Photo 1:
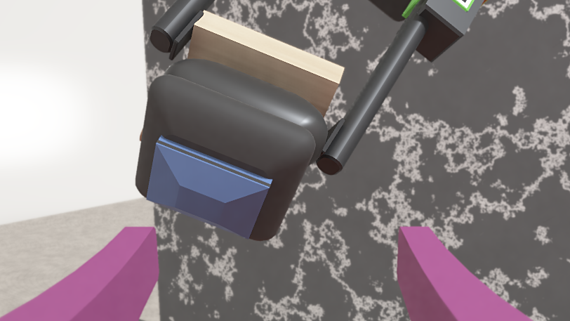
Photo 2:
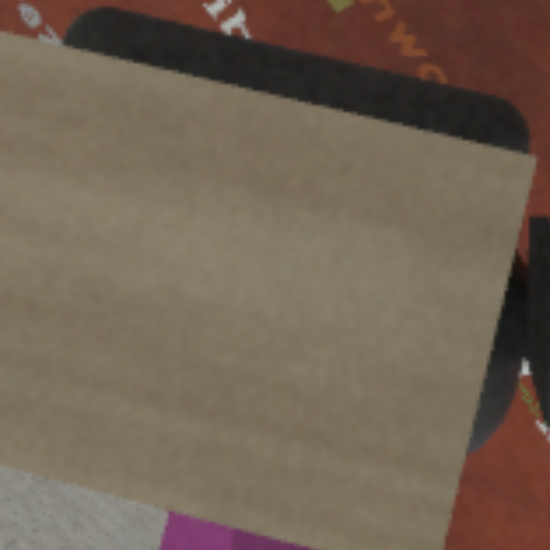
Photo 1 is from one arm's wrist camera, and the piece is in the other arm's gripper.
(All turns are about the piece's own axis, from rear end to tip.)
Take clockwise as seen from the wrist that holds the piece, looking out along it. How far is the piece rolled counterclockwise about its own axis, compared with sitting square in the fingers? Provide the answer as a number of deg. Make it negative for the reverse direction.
-14
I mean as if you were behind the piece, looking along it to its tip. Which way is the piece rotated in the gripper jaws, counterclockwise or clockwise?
clockwise
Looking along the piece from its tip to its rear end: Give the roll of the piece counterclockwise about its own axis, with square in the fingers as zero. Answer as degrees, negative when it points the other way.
14
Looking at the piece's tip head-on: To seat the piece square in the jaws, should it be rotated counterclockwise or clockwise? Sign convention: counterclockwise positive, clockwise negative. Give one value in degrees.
-14
